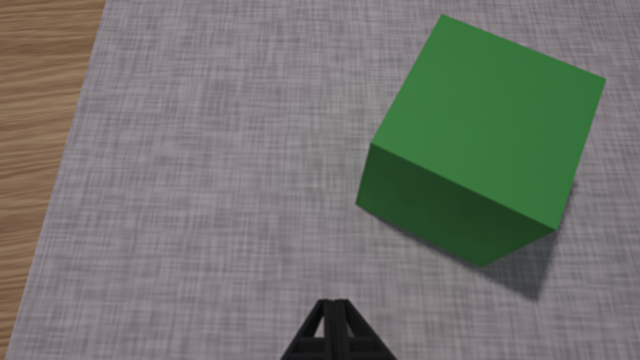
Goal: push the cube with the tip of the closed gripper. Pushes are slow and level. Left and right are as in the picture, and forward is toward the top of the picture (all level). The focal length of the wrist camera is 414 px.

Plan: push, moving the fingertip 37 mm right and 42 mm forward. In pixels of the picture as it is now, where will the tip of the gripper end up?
(429, 190)

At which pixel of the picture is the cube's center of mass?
(463, 150)

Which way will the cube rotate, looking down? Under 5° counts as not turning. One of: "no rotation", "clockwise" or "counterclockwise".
no rotation

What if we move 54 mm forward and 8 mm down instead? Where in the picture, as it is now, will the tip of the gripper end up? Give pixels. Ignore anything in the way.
(331, 169)
